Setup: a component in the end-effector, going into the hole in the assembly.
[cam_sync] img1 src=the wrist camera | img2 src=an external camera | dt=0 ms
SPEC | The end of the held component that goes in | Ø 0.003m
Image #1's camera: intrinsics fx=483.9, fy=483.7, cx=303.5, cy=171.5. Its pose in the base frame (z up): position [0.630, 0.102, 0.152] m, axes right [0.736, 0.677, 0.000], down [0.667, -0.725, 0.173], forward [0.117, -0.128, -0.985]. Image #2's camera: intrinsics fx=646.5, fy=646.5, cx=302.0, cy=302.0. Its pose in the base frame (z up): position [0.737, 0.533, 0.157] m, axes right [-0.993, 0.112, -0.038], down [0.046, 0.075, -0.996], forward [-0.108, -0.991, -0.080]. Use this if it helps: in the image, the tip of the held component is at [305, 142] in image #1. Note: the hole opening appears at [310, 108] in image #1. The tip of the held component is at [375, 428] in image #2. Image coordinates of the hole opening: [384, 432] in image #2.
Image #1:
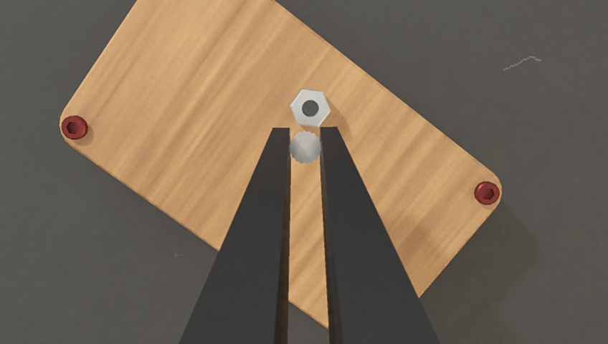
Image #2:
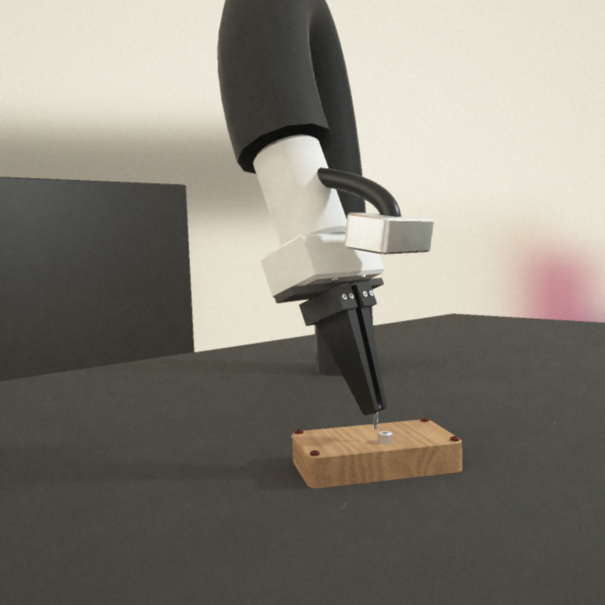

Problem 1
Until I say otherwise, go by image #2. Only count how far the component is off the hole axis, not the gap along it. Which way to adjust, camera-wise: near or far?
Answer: Near.

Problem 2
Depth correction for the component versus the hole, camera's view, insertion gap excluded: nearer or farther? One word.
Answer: nearer

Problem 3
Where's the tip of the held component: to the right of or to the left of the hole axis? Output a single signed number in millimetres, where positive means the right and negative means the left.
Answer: -6.4

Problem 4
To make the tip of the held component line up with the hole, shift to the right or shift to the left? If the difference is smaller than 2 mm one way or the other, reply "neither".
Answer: right

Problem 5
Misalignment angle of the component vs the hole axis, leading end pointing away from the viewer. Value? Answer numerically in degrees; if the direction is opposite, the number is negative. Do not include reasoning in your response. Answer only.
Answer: 2
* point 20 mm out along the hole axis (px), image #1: [311, 112]
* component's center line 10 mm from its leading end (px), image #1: [305, 145]
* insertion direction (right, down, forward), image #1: [0.00, -0.17, 0.98]
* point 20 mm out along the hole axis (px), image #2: [384, 404]
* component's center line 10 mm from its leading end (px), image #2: [375, 415]
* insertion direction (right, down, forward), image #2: [0.04, 1.00, 0.08]
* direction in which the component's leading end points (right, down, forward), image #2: [0.00, 0.99, 0.11]
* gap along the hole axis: 1.2 mm
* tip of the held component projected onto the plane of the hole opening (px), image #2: [375, 430]
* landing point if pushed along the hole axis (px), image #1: [305, 142]
